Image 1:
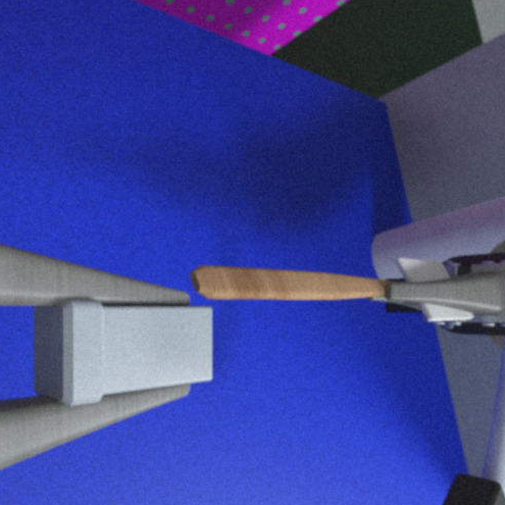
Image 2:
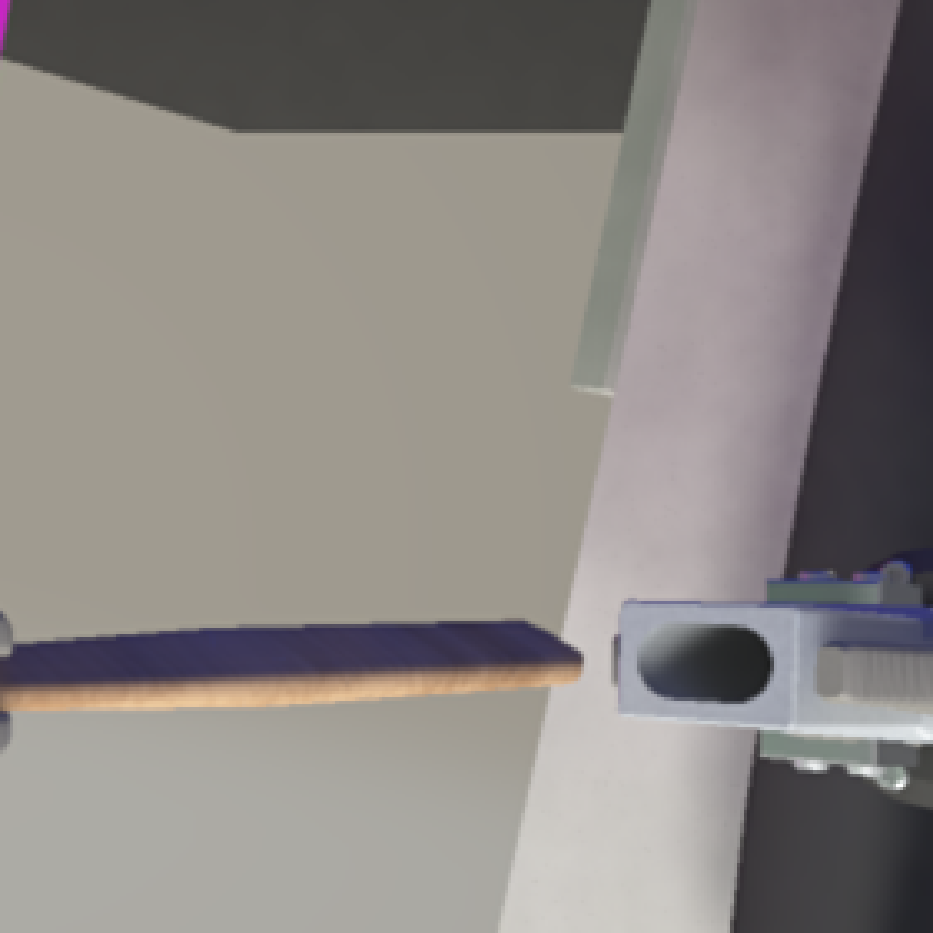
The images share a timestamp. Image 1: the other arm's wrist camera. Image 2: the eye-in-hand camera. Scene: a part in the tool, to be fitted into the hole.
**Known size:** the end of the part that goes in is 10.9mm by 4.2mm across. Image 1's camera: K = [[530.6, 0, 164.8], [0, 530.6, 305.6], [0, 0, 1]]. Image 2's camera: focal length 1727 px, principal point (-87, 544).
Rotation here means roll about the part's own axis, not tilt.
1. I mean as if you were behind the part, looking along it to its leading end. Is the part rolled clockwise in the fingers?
yes

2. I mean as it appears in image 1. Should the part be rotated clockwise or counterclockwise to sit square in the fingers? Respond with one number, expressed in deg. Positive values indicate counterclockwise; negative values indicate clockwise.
-29

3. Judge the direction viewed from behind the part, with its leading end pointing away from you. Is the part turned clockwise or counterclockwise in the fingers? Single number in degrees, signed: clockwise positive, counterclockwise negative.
+29

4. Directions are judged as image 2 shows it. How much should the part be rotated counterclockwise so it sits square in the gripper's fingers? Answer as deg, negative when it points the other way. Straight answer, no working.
+29
